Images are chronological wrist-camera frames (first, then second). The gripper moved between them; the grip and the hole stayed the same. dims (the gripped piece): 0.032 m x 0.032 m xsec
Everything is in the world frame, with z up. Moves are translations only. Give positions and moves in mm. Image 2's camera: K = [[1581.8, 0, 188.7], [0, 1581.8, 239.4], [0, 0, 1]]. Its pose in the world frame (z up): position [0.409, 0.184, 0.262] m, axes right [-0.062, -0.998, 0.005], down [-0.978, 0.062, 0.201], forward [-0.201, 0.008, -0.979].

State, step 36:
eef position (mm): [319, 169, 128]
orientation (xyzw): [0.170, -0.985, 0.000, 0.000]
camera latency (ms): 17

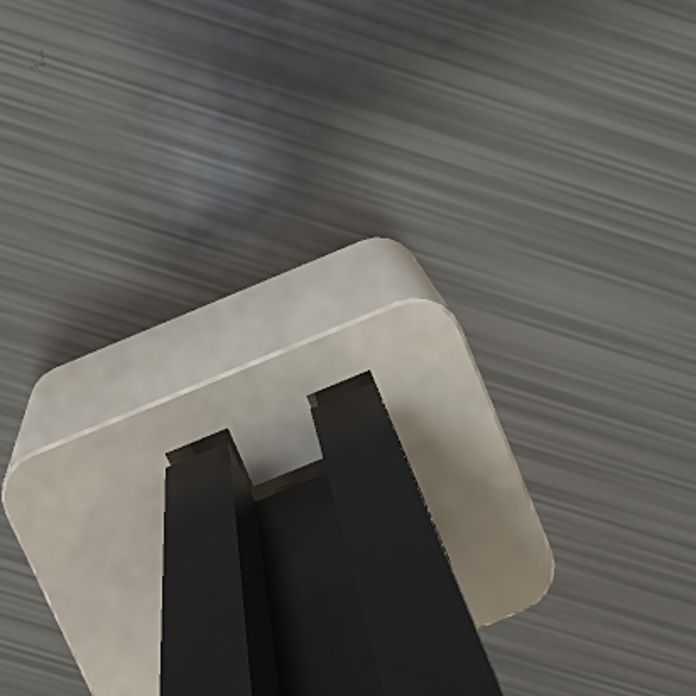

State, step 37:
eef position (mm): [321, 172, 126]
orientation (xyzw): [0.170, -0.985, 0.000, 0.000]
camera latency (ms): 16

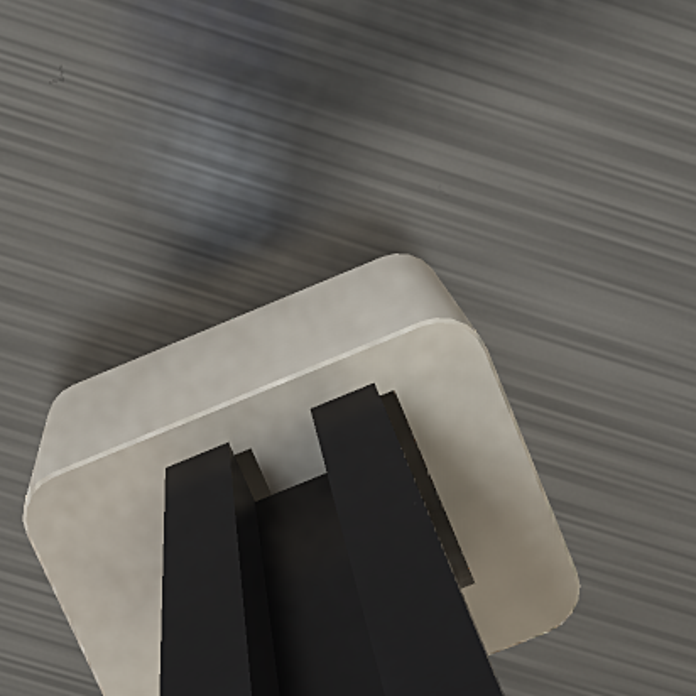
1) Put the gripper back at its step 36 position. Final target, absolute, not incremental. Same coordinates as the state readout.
[319, 169, 128]
